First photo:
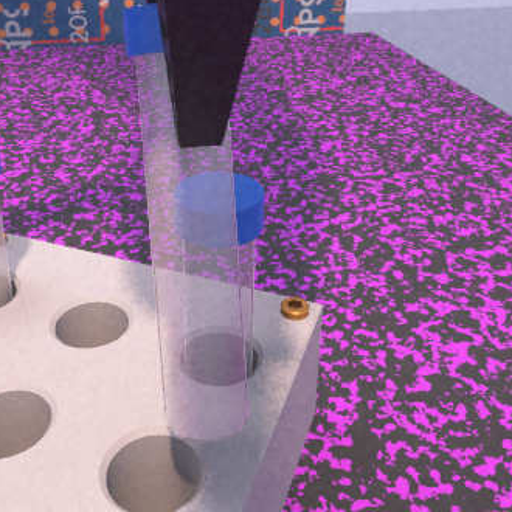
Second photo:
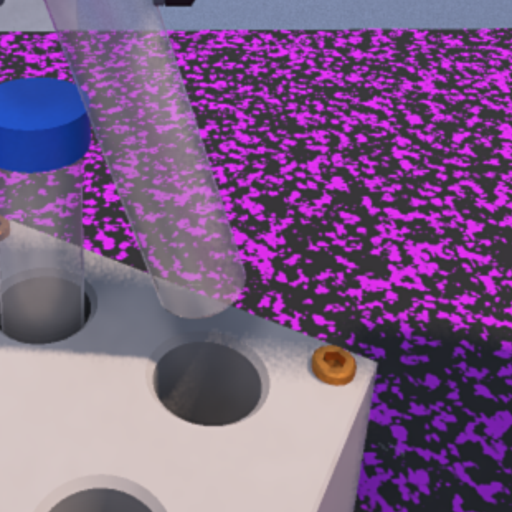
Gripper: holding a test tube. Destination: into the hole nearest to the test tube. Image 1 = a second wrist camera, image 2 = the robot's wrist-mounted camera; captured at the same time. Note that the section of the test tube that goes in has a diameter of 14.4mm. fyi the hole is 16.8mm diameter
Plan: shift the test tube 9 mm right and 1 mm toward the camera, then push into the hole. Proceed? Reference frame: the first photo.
No. That move goes the wrong way. Tilt the test tube's back end 2.7 degrees right and 17.8 degrees toward the camera, pivoting on its tip. Shift the test tube 9 mm left and 1 mm toward the camera. Then guide it straight in.
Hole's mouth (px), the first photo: (154, 468)
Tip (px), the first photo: (207, 421)
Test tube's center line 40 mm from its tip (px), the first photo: (190, 190)
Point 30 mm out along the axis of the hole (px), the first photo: (147, 327)
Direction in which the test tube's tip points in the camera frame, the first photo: [0.07, 0.99, 0.09]
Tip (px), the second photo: (203, 288)
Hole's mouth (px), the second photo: (207, 375)
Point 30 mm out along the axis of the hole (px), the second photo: (216, 212)
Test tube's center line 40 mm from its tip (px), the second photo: (127, 75)
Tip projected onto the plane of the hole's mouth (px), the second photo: (200, 331)
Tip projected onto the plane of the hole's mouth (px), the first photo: (207, 460)
